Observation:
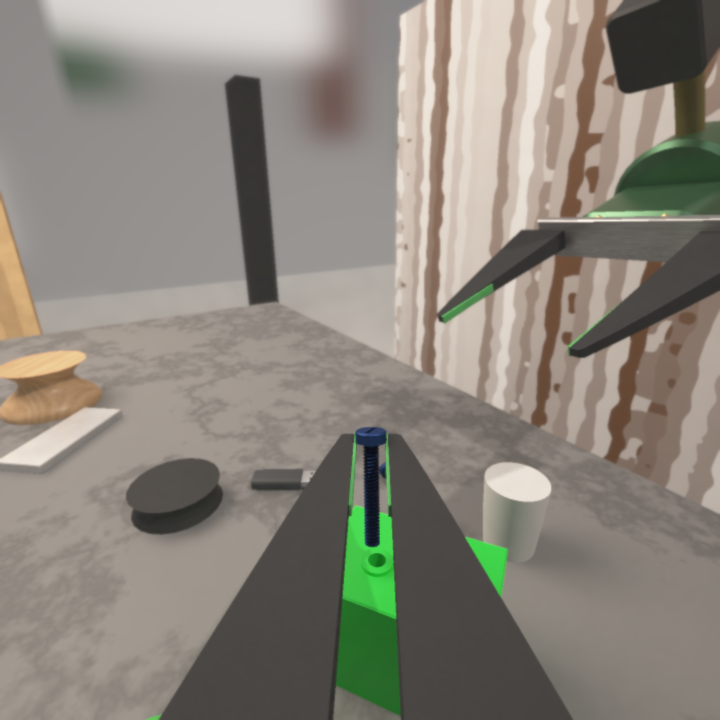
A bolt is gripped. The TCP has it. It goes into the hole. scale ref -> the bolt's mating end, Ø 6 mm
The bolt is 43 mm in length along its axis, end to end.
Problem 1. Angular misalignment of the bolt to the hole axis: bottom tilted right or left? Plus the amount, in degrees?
right, 1 deg
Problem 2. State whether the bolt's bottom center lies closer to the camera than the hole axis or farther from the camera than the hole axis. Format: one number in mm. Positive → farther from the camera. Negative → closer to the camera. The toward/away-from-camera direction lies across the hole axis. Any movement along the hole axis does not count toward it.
+1.6
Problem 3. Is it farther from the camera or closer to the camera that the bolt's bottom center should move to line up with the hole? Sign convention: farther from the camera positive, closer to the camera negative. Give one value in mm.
-1.6
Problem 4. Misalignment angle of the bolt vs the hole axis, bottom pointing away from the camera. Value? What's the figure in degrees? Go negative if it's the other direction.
-15
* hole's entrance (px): (377, 559)
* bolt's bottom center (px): (372, 543)
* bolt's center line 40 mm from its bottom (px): (370, 438)
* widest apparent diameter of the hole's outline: 18 px
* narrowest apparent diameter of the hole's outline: 14 px
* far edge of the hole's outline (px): (377, 552)
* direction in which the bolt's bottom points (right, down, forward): [0.01, 1.00, 0.09]
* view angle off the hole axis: 44 deg
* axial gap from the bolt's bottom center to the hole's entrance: 6.2 mm
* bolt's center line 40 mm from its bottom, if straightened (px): (371, 451)
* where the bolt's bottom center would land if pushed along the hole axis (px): (372, 556)
